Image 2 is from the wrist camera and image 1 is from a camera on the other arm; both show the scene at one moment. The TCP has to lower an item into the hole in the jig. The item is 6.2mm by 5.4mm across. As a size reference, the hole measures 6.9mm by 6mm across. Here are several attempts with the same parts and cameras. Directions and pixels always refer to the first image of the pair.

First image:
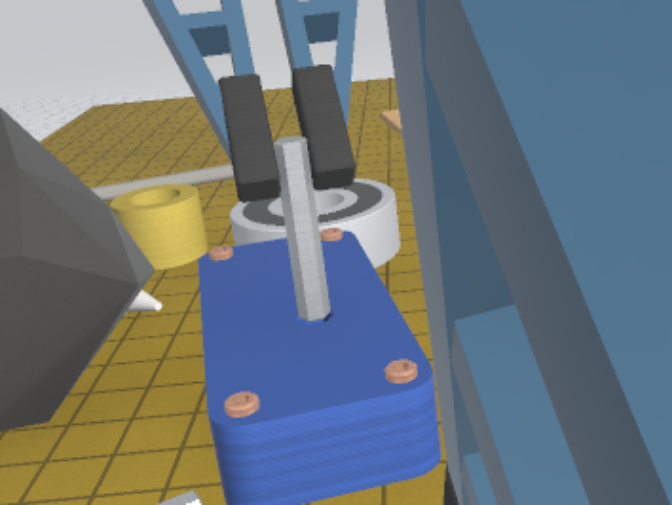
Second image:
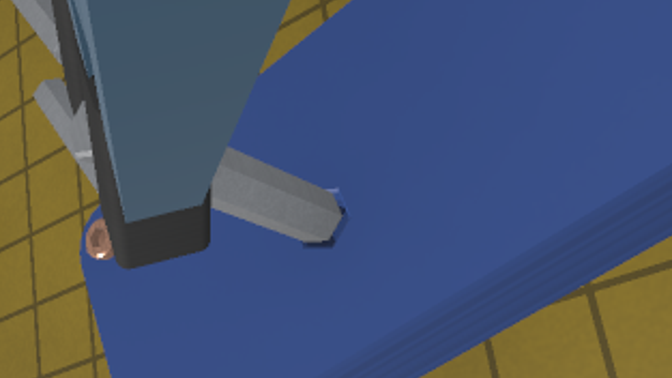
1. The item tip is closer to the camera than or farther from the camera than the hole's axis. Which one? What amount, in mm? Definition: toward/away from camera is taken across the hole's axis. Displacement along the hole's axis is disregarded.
0.0 mm
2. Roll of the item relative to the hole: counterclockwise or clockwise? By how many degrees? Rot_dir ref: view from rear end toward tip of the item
0 degrees
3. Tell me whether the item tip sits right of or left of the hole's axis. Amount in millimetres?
0.0 mm
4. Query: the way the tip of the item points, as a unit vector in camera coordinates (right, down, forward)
[0.09, 0.94, 0.34]

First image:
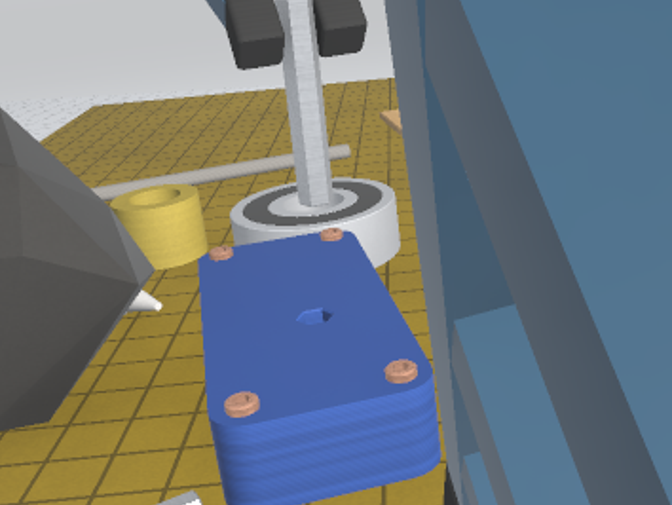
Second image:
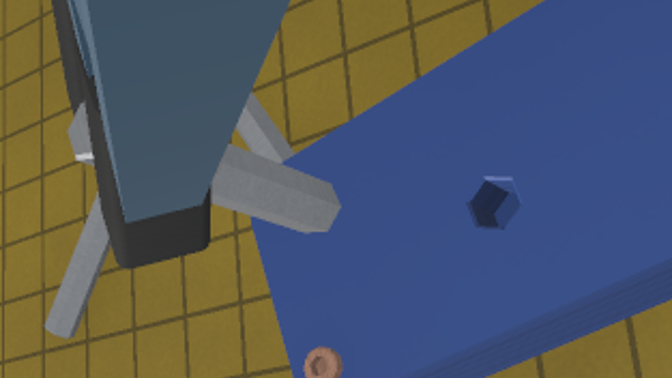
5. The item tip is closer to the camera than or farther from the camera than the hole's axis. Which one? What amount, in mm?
9.9 mm closer
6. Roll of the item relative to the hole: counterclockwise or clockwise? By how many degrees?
6 degrees counterclockwise
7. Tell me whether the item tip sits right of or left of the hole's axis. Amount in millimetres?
3.2 mm right
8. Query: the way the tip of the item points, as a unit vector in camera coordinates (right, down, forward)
[0.06, 0.94, 0.34]

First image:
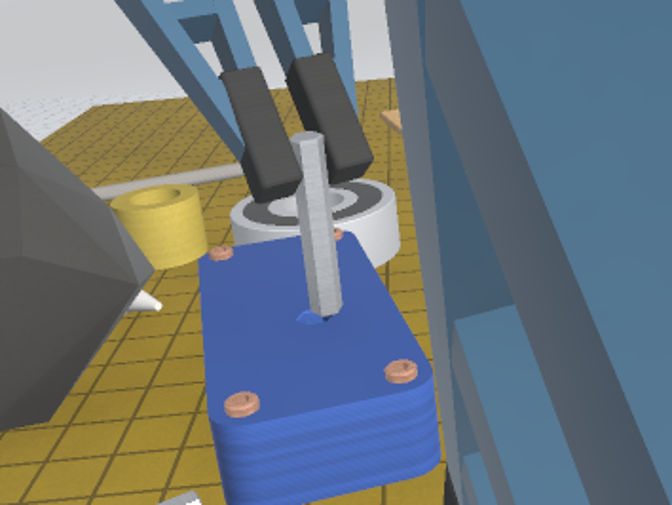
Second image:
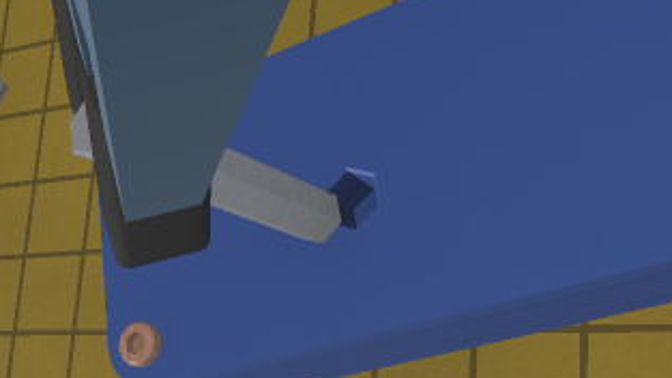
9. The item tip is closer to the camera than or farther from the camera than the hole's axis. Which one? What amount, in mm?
2.7 mm closer
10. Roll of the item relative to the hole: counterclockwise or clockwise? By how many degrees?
3 degrees counterclockwise
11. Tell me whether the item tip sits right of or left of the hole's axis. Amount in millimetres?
2.4 mm right
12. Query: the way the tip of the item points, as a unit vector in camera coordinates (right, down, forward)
[0.05, 0.90, 0.44]

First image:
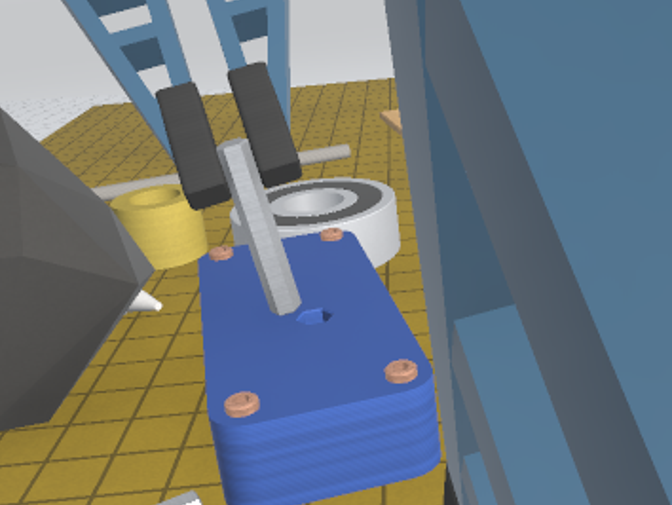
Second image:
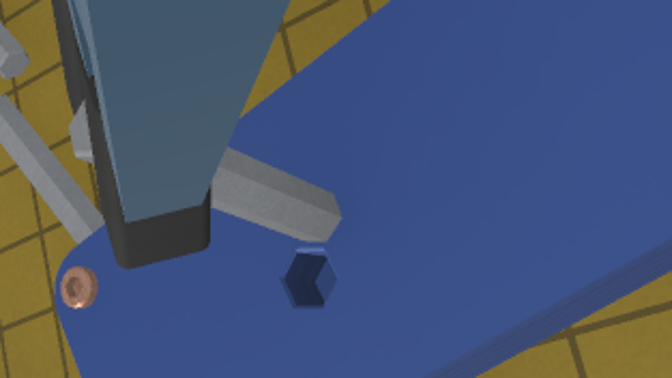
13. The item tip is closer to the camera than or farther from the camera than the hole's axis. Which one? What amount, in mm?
4.4 mm farther
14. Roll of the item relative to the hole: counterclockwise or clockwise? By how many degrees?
4 degrees clockwise
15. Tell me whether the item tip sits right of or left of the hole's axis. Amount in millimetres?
5.2 mm left
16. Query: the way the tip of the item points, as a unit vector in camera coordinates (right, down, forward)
[0.23, 0.90, 0.38]

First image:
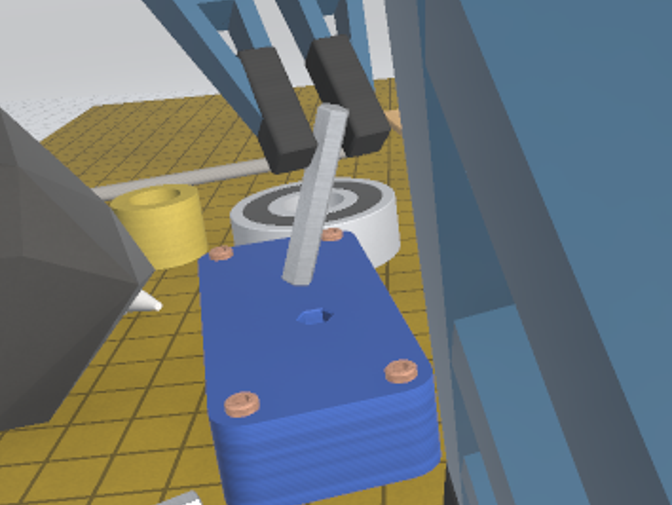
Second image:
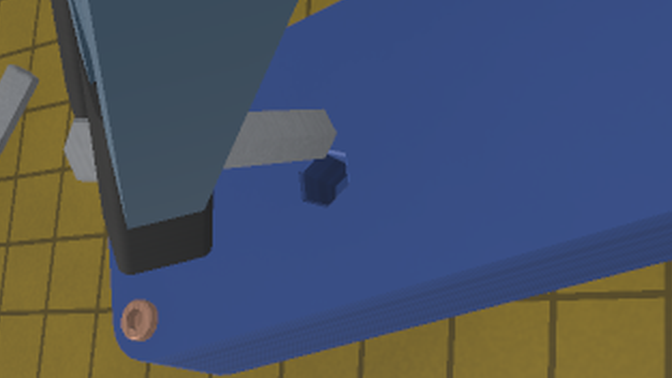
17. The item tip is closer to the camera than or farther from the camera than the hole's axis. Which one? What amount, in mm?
3.4 mm farther
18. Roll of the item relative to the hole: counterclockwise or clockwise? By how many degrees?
10 degrees counterclockwise
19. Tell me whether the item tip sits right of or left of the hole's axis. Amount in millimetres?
2.5 mm left
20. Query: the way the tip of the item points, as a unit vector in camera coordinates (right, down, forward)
[-0.24, 0.92, 0.32]

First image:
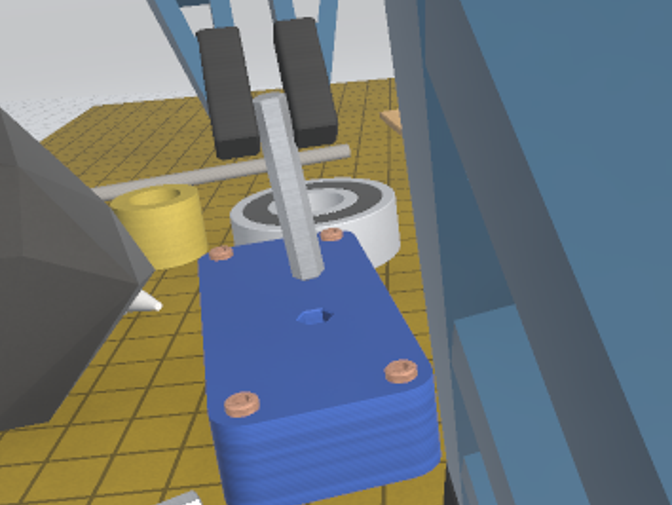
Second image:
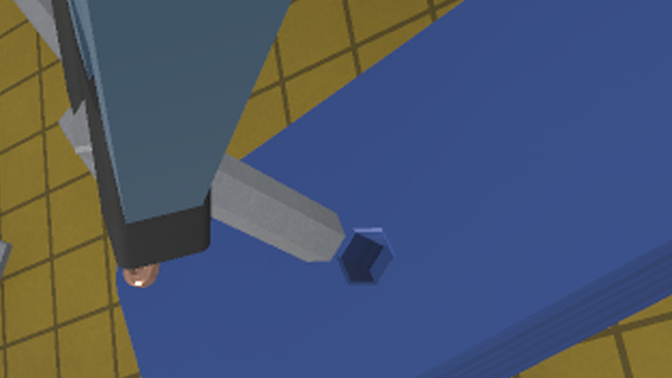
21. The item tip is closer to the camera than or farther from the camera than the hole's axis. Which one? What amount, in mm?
0.3 mm closer
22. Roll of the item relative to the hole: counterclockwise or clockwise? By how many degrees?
0 degrees
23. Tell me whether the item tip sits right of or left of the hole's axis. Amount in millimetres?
0.0 mm
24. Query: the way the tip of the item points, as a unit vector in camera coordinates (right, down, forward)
[0.15, 0.91, 0.39]
